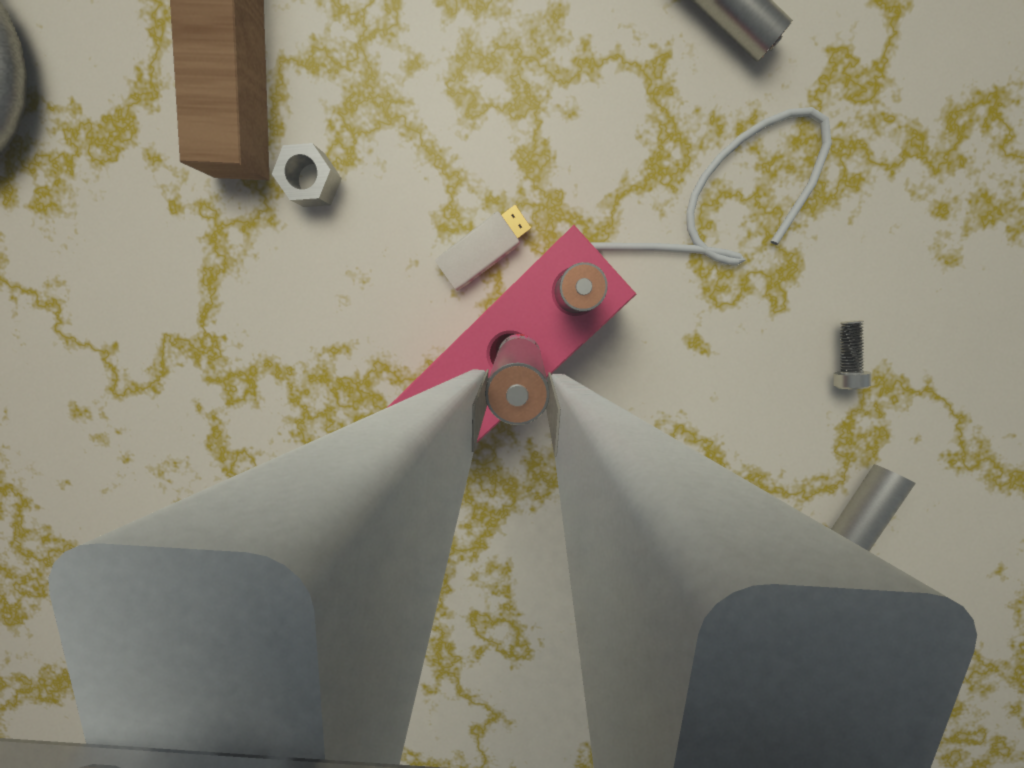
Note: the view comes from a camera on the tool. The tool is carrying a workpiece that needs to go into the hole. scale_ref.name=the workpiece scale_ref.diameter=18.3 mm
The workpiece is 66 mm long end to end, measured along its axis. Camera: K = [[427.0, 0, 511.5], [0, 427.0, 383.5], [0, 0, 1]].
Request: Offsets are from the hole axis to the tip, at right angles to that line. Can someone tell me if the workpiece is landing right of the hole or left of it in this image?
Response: It's landing right of it.
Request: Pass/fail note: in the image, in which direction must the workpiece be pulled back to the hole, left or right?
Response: Left
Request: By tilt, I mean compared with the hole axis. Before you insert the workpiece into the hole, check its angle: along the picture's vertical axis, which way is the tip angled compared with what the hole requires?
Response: Up
